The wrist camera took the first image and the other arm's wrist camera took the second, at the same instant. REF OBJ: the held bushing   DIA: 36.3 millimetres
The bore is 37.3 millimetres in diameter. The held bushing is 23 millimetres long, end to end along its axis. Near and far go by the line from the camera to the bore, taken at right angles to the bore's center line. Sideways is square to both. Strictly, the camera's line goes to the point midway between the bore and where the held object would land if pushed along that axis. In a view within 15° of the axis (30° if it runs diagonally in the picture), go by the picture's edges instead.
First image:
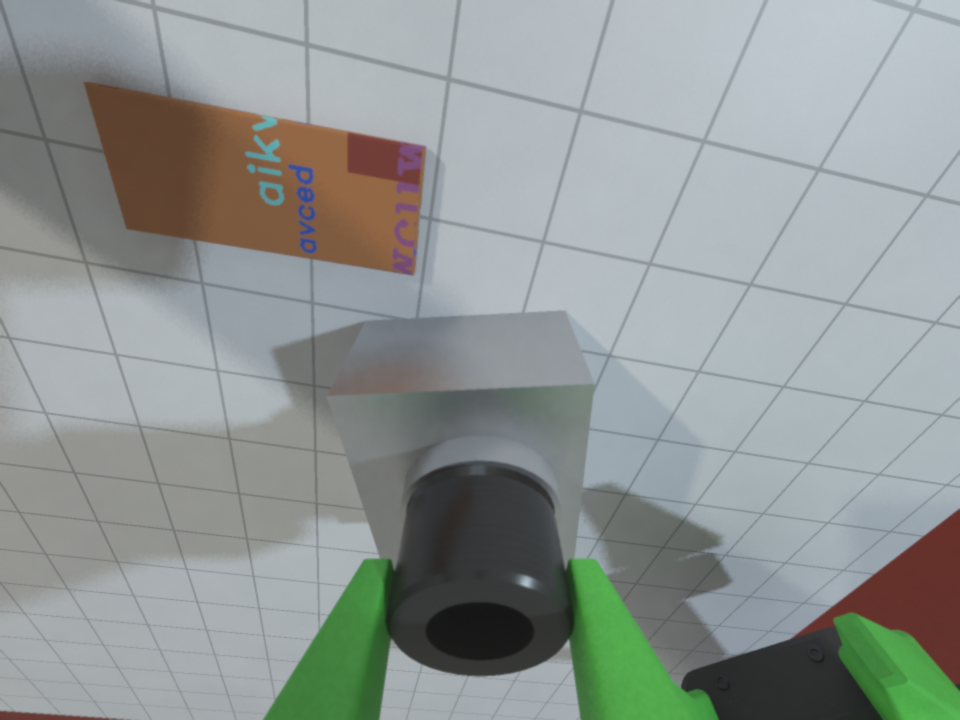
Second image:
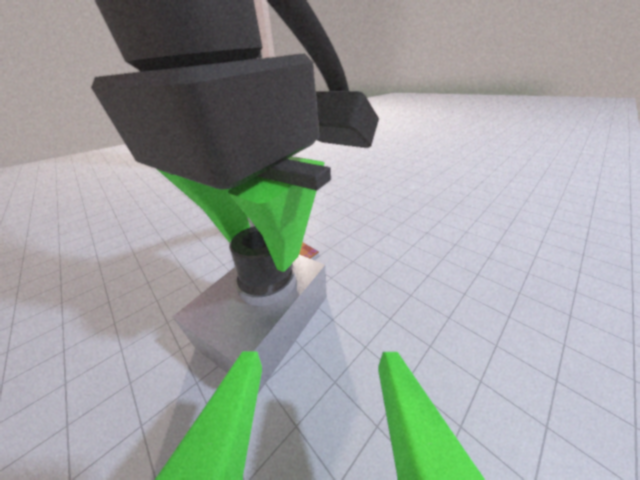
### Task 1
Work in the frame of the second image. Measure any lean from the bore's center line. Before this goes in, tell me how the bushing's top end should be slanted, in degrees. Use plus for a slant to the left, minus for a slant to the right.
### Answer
+2°

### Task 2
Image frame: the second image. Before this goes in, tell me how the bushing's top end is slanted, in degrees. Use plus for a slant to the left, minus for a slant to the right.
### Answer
-2°

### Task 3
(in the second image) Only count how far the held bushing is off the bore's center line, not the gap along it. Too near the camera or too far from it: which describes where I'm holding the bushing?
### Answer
Too far from it.

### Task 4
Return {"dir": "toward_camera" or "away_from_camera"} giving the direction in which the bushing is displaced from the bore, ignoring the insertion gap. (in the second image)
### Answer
{"dir": "away_from_camera"}

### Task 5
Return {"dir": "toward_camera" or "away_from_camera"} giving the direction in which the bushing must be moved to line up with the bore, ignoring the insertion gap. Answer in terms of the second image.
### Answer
{"dir": "toward_camera"}

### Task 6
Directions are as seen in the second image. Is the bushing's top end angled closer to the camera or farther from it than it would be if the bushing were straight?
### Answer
It's angled farther from the camera.

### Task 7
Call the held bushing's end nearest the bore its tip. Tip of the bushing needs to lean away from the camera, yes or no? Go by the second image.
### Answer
Yes

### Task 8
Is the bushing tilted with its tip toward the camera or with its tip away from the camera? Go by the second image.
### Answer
It's tilted 2° with its tip toward the camera.

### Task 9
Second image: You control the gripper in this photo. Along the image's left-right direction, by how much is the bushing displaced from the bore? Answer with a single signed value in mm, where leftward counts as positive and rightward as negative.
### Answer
-1.4 mm

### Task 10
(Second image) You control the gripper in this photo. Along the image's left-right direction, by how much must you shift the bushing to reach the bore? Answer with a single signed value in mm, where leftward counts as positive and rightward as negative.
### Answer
+1.4 mm

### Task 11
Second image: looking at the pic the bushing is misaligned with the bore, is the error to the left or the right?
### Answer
to the right
